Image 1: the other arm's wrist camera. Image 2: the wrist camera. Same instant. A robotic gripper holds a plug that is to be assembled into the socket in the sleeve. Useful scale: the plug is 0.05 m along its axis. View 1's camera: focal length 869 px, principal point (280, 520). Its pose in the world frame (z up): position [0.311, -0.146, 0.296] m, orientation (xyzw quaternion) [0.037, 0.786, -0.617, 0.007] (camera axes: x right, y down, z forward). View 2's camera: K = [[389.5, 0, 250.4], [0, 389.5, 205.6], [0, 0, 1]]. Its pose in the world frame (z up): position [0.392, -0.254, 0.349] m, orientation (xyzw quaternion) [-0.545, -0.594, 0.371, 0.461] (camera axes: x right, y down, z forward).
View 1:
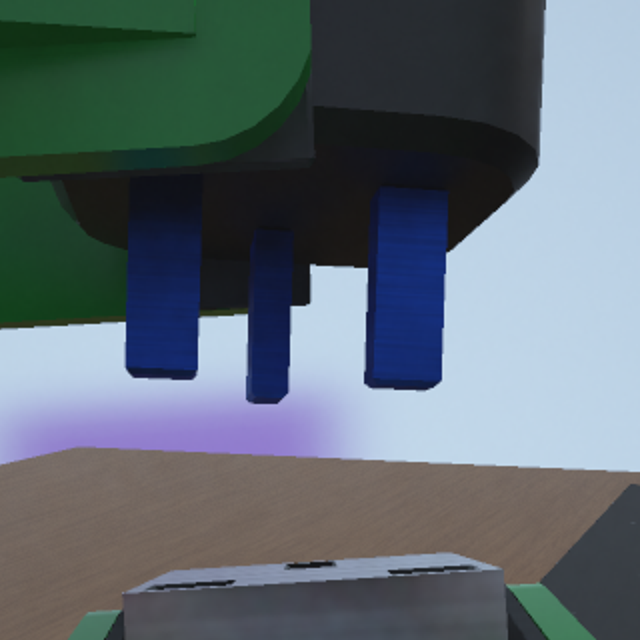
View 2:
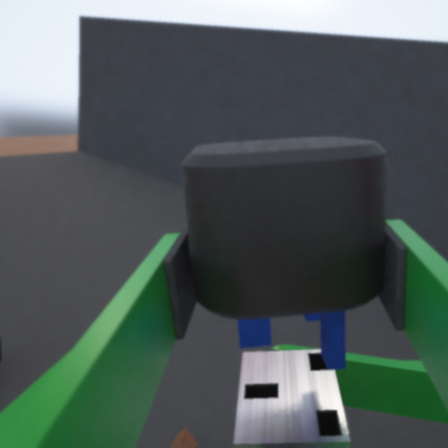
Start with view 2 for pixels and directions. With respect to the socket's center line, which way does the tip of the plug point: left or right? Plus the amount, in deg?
1° left
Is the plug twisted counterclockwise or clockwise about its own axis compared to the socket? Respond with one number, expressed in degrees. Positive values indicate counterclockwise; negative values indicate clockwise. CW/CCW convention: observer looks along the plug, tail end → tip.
+8
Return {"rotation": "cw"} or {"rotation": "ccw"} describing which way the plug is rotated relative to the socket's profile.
{"rotation": "ccw"}
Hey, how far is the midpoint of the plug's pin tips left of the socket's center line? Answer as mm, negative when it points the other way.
0
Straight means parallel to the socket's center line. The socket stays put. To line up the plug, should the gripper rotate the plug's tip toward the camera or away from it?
Rotate the tip 6° away from the camera.
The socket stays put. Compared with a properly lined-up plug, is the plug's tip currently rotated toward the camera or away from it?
The tip is rotated 6° toward the camera.
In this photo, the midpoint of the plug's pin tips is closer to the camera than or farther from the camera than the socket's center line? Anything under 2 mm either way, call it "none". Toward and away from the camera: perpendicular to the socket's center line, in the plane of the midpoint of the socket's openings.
Closer
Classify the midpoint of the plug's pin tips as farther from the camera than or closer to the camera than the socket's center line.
Closer
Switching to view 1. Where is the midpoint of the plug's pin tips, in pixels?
(273, 393)
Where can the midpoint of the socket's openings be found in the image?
(310, 570)
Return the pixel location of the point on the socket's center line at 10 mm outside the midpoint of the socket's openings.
(304, 472)
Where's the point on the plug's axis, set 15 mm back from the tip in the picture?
(277, 245)
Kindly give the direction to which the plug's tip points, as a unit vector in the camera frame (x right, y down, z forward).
[-0.03, 1.00, 0.03]
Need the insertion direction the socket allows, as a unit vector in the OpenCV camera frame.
[0.07, 1.00, 0.01]
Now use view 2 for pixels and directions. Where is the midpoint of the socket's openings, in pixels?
(288, 390)
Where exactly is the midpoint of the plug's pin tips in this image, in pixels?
(284, 340)
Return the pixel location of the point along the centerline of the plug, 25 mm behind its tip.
(279, 248)
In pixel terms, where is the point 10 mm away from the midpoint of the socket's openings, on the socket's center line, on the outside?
(286, 360)
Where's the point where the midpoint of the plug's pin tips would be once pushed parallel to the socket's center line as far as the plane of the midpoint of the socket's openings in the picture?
(288, 397)
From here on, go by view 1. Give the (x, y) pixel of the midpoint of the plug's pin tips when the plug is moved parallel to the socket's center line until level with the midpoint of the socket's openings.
(285, 571)
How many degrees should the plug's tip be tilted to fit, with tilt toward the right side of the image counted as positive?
6°
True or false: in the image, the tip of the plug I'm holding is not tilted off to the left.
False
